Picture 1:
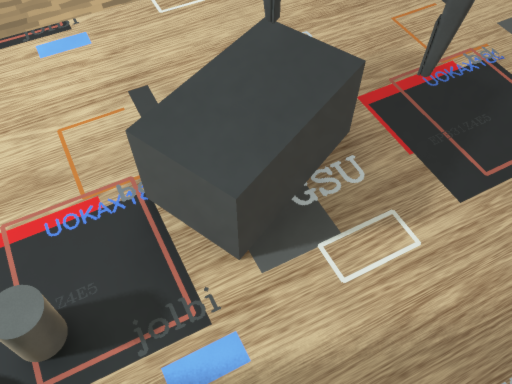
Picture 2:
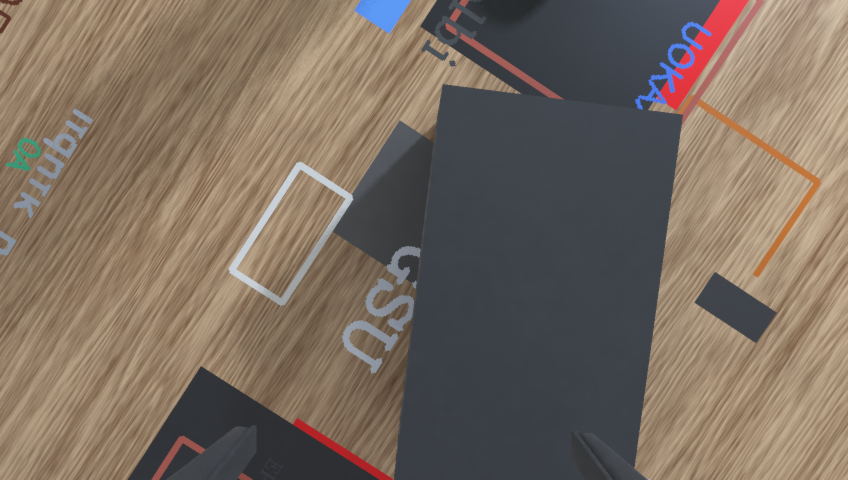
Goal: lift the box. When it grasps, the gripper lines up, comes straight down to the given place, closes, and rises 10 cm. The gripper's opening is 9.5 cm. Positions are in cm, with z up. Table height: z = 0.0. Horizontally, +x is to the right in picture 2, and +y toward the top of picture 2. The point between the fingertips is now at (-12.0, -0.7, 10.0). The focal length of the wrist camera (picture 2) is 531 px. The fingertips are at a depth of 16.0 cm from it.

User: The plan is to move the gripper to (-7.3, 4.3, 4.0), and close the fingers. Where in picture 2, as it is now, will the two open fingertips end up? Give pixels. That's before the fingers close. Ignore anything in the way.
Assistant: (412, 258) and (641, 263)

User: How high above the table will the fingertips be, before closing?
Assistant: 4.0 cm

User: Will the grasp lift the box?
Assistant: Yes

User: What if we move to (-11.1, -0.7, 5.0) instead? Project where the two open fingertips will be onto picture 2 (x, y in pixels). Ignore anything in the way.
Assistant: (316, 386) and (555, 391)

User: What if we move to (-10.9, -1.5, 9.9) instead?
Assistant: (294, 463) and (606, 468)
